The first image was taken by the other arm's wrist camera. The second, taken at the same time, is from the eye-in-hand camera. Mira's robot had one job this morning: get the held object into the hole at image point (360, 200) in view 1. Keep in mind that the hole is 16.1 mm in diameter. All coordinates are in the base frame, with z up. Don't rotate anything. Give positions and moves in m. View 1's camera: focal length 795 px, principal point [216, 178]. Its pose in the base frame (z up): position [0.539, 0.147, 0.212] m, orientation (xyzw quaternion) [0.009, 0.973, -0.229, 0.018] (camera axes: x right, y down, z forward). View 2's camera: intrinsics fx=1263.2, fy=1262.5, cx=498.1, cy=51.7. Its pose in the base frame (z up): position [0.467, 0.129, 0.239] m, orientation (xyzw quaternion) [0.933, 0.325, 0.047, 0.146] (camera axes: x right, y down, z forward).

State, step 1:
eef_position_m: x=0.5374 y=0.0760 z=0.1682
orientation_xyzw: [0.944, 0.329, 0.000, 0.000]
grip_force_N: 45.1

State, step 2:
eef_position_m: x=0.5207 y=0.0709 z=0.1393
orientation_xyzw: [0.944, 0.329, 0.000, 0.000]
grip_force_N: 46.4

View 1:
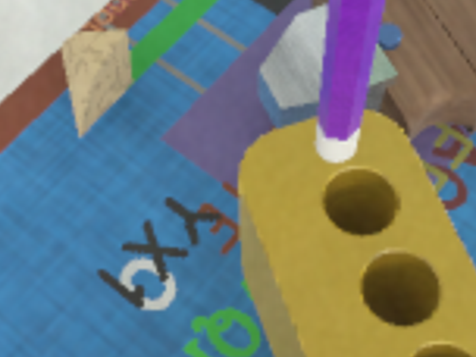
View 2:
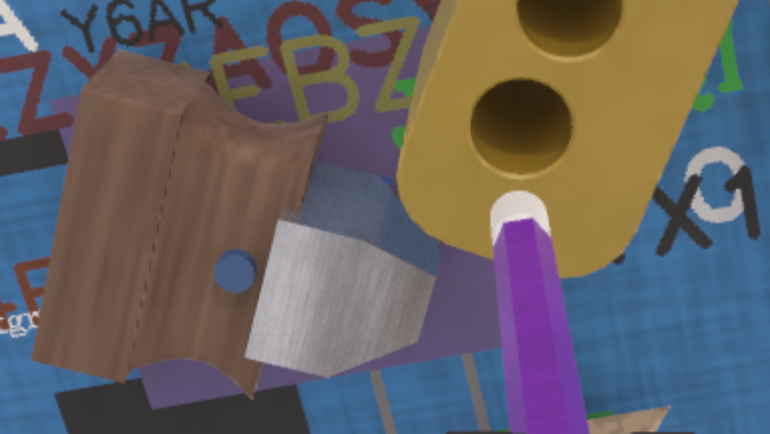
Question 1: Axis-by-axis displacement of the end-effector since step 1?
x=-0.0167 y=-0.0051 z=-0.0289
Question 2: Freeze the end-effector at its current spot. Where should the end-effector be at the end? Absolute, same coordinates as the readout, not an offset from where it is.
x=0.5207 y=0.0709 z=0.1393
